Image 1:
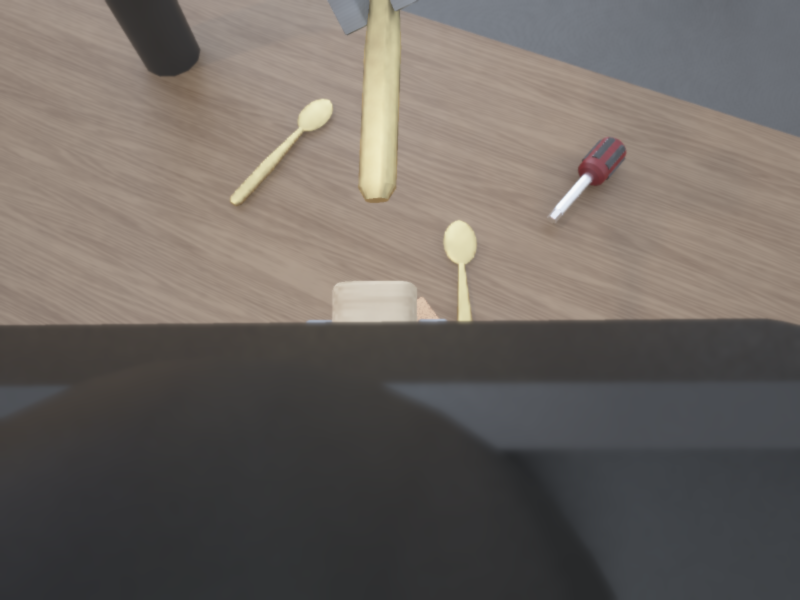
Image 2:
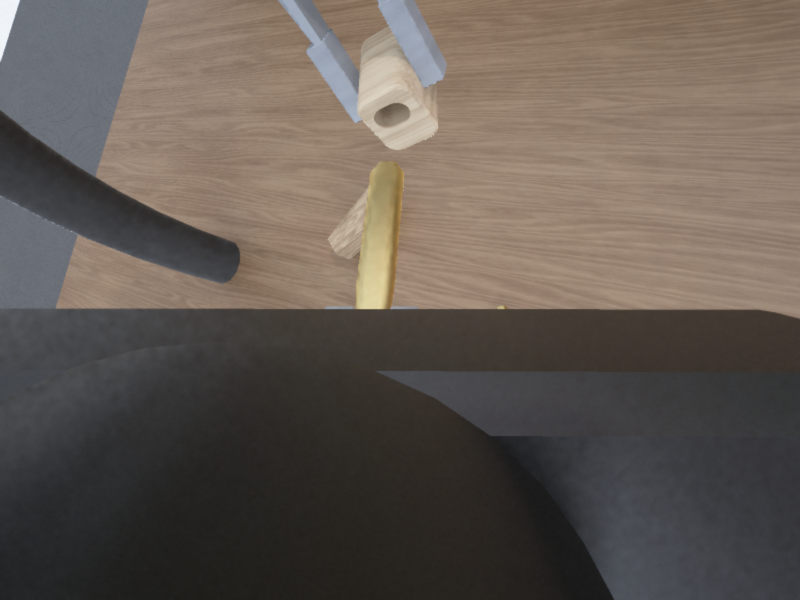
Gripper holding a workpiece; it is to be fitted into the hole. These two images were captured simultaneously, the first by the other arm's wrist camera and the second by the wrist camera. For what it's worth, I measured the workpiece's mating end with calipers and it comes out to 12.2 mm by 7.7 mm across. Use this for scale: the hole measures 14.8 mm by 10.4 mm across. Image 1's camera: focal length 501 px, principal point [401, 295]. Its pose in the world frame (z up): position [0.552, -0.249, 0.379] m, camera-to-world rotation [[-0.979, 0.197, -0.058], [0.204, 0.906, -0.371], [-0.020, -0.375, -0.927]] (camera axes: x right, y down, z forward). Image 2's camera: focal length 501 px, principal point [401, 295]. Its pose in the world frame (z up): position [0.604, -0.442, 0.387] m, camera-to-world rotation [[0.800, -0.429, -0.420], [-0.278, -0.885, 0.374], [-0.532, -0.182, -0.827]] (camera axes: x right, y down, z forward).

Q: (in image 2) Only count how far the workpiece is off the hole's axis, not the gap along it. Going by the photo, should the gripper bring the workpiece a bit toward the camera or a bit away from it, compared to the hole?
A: A bit away from the camera, 1.7 mm.
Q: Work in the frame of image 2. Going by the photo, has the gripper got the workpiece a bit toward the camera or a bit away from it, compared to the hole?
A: A bit toward the camera, 1.7 mm.
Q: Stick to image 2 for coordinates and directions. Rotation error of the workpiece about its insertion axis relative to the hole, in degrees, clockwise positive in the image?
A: +24
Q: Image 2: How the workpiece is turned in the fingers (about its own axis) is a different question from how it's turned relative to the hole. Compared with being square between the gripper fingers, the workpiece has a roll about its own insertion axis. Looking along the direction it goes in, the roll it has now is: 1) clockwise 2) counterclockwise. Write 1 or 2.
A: 2
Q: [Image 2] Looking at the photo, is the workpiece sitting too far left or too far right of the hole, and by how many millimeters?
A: Too far left, 1.1 mm
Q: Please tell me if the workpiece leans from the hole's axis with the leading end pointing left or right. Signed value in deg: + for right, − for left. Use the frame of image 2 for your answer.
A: 3
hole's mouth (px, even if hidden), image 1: [377, 287]
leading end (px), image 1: [376, 200]
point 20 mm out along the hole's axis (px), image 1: [377, 222]
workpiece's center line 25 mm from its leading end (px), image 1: [379, 121]
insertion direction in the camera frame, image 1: [0.01, 0.99, -0.17]
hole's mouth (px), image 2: [392, 116]
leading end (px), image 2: [388, 165]
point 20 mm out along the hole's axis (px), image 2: [391, 155]
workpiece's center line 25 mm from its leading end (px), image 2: [382, 222]
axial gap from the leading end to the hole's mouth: 26.4 mm
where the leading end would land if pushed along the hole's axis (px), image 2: [389, 112]
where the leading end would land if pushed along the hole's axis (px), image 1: [376, 286]
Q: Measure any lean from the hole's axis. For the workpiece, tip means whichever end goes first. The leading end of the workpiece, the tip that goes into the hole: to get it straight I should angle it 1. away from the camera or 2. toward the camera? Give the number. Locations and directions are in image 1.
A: 2
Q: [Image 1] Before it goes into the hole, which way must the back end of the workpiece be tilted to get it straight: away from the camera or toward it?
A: The back end must be tilted 3° away from the camera.
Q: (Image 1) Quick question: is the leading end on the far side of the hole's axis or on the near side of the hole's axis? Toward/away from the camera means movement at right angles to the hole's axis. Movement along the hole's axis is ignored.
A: near side
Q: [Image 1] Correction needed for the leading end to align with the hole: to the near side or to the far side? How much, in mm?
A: far side, 2.0 mm
